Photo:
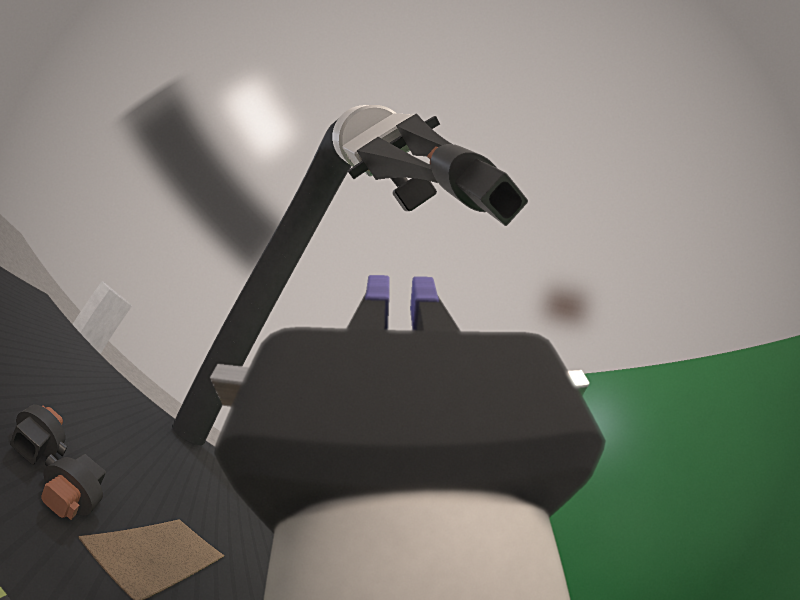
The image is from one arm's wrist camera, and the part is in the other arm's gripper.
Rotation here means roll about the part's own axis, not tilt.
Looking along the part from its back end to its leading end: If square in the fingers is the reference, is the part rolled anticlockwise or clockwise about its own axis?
clockwise
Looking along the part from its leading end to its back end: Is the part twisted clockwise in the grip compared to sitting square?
no
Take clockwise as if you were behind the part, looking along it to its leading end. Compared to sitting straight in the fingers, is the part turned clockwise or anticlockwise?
clockwise
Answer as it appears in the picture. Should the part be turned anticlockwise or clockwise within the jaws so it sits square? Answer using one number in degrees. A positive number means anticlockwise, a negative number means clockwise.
-19
